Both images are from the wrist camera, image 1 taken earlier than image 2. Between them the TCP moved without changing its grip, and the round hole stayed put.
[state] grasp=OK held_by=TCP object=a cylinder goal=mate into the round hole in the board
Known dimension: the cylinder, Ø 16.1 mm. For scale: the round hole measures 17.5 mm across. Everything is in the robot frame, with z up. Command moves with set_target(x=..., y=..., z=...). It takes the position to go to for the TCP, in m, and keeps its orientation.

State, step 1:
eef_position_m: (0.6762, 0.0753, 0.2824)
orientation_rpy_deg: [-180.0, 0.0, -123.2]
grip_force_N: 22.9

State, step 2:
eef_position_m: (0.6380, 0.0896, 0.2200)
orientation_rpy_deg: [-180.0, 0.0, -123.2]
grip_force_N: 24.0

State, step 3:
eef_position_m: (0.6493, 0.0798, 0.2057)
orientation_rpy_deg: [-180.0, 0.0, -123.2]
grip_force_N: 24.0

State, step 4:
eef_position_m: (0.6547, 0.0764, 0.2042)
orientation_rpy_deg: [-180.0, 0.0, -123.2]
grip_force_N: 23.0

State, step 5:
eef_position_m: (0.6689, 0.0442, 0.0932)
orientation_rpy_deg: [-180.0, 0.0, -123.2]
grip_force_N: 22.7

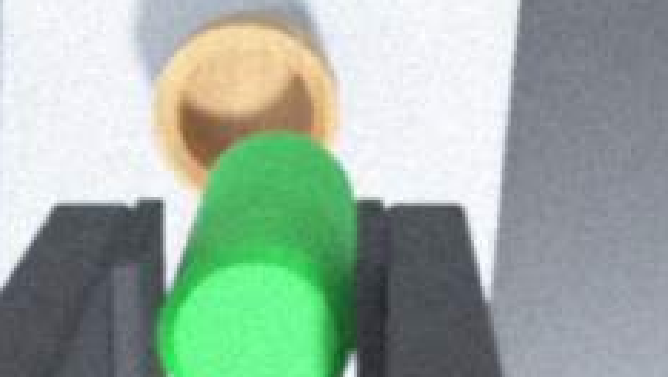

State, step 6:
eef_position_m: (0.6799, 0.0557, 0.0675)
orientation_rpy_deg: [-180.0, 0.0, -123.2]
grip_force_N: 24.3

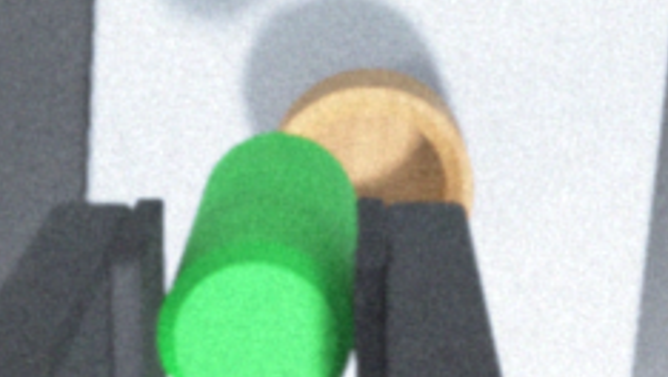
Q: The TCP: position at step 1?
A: (0.6762, 0.0753, 0.2824)

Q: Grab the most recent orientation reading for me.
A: [-180.0, 0.0, -123.2]

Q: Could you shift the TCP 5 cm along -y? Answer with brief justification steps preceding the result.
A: Now at (0.6799, 0.0557, 0.0675)
Move by (0.0000, -0.0500, 0.0000)
x: 0.6799 + 0.0000 = 0.6799
y: 0.0557 - 0.0500 = 0.0057
z: 0.0675 + 0.0000 = 0.0675
=> set_target(x=0.6799, y=0.0057, z=0.0675)
